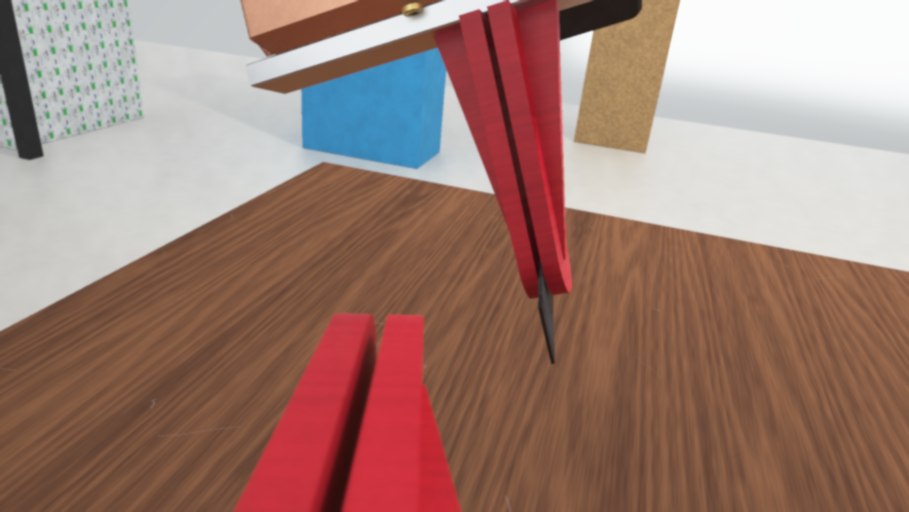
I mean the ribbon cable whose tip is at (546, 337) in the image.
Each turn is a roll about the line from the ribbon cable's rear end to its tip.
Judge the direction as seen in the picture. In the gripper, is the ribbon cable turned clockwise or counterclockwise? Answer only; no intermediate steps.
clockwise
